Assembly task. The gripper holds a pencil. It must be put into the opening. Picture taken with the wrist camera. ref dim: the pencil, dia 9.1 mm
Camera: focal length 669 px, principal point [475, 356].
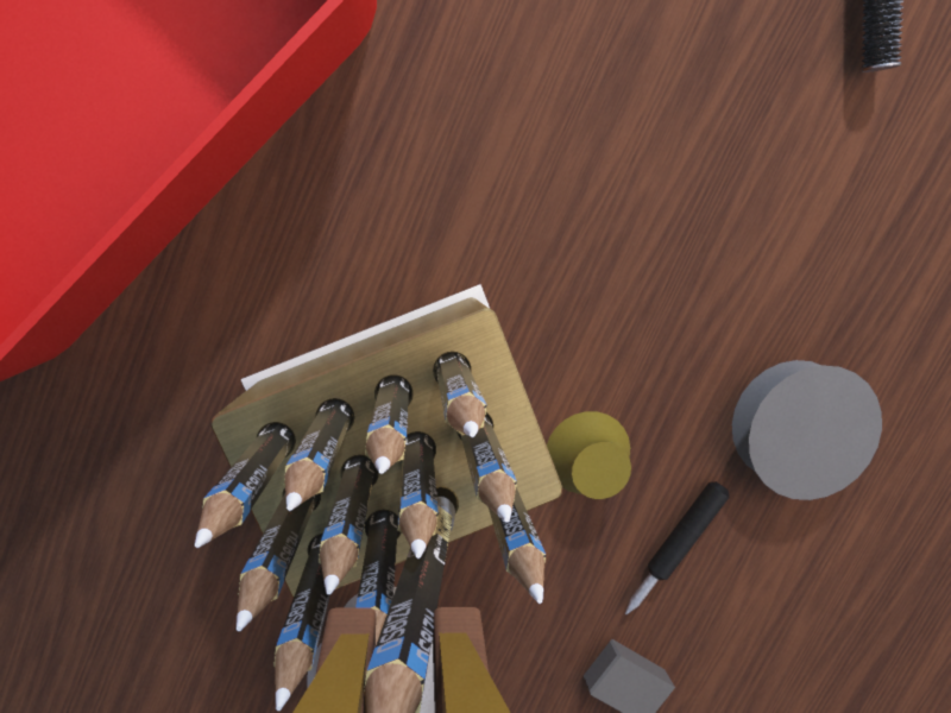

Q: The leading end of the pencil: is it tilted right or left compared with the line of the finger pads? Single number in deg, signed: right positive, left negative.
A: +6
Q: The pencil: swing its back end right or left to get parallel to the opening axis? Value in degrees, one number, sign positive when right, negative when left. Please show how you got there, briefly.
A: Leading end at [439, 512]
50 mm back along its center line: [423, 573]
If it were straight, that would be at [447, 603]
The difference has a component of 20.9 px left
At about 4.88 px/mm, that's 20.9 / 4.88 = 4.3 mm
Its back end leans asin(4.3 / 50) = 5° that way, so its leading end points right
Answer: +5
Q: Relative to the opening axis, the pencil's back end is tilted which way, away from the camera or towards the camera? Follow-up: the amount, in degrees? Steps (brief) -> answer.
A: If it were straight, the pencil would be seen about 22° from end-on
It's seen about 15° from end-on
Its back end leans 22 - 15 = 7° towards the camera, so its leading end points away from the camera
Answer: 7 degrees towards
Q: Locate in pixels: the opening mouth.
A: [440, 504]
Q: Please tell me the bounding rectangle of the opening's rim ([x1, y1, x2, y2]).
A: [423, 487, 457, 520]
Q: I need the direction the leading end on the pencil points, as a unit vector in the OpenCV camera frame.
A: [0.01, -0.02, 1.00]
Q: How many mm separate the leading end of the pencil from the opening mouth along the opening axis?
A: 6.8 mm
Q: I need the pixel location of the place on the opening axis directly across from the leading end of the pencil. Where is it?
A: [441, 513]
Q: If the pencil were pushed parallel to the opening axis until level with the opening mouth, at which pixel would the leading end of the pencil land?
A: [438, 503]
